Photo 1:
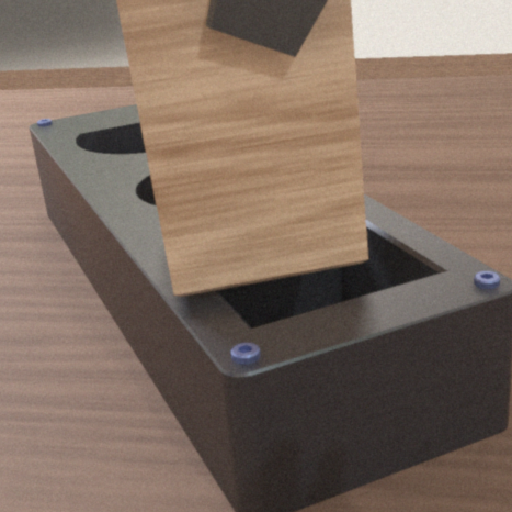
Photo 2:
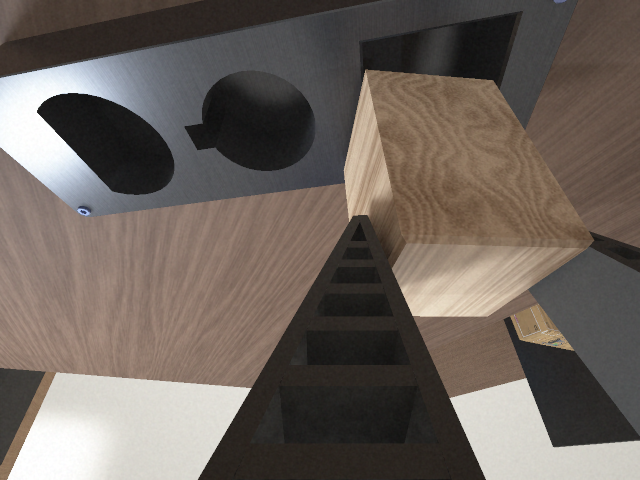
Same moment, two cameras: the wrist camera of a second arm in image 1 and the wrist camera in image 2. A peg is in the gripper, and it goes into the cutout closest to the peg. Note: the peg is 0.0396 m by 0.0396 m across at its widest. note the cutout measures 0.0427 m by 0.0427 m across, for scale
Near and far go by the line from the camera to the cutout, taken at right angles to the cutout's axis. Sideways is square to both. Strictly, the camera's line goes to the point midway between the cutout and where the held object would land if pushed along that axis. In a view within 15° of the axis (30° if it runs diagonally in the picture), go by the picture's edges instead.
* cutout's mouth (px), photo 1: (303, 258)
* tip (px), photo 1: (257, 242)
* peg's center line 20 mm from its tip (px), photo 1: (245, 156)
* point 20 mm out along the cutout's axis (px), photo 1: (297, 170)
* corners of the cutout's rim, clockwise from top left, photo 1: (178, 247), (341, 207), (442, 270), (252, 325)
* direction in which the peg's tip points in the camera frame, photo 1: [0.11, 0.87, 0.48]
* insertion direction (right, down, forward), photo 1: [0.07, 0.88, 0.46]
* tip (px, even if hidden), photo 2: (408, 129)
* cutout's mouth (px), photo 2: (429, 101)
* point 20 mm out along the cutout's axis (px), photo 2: (445, 136)
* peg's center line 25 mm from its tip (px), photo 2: (423, 180)
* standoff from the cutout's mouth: 3.1 mm
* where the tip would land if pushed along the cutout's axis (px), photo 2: (406, 124)
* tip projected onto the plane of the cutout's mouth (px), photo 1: (258, 254)

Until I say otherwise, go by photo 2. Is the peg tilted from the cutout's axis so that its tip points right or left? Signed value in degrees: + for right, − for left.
1

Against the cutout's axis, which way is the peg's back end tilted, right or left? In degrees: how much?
1° left

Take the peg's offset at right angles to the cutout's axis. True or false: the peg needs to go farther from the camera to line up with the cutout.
False

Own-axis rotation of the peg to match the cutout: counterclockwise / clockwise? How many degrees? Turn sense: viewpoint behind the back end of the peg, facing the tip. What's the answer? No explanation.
15° counterclockwise

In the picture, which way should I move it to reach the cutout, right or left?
right

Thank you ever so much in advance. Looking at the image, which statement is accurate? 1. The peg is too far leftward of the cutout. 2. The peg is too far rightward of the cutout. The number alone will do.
1

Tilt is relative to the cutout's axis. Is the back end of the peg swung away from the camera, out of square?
Yes

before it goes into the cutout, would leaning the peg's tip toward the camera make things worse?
yes

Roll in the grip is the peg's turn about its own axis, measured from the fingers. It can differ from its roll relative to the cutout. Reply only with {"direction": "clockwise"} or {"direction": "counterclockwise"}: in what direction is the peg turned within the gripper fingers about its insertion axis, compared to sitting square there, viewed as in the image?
{"direction": "clockwise"}

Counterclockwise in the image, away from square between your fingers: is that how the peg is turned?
No
